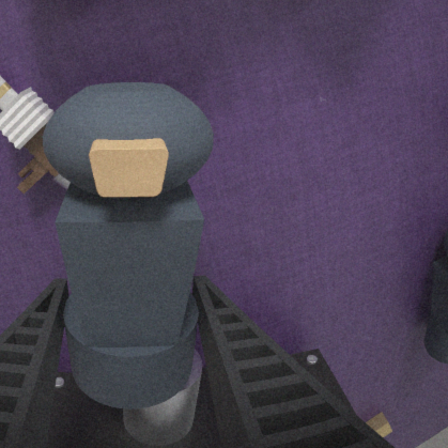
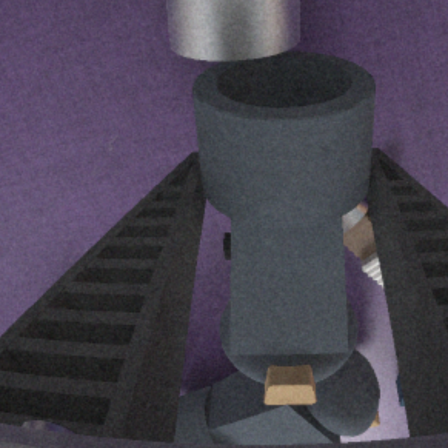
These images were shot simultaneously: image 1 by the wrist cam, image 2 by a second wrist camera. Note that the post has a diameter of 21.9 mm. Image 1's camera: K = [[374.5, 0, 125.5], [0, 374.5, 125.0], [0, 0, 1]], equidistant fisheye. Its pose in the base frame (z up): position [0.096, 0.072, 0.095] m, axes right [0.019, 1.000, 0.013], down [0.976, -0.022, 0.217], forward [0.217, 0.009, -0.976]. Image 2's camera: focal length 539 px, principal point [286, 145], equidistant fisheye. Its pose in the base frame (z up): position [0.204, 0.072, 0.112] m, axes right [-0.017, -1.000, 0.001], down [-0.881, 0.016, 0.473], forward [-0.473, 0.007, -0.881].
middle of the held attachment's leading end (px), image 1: [131, 363]
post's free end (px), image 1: [161, 363]
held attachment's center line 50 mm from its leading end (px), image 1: [128, 180]
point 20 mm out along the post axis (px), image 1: [164, 310]
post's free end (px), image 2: [235, 39]
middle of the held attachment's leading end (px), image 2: [283, 79]
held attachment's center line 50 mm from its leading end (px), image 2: [288, 300]
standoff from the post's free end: 6 mm
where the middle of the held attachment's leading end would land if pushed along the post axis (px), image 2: [283, 45]
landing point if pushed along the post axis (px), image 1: [131, 376]
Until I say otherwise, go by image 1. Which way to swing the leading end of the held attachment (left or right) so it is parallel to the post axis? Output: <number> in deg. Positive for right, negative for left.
0.2
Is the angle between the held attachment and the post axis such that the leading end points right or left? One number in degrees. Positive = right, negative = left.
-0.2
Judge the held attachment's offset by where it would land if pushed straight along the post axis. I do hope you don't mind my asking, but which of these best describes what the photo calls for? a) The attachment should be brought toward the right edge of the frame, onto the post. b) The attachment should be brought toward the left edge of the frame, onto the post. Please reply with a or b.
a
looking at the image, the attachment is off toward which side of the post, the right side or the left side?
the left side
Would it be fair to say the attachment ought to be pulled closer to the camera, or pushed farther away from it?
pushed
